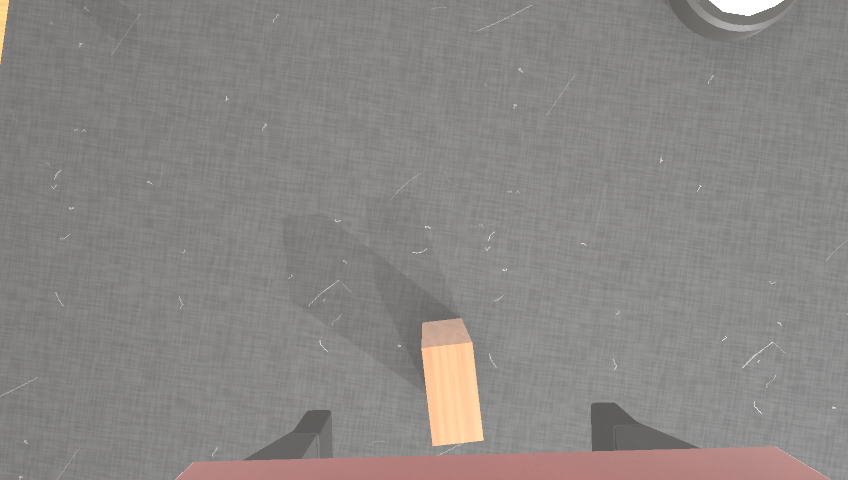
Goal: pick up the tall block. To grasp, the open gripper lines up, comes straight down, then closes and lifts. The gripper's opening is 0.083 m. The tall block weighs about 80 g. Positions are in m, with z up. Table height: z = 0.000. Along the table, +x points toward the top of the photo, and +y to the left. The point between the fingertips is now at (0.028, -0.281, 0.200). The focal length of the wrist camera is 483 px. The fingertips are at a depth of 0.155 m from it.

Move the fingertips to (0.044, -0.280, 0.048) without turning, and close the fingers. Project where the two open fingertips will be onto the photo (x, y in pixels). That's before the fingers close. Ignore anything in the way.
(377, 314) and (508, 310)

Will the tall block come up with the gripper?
No.
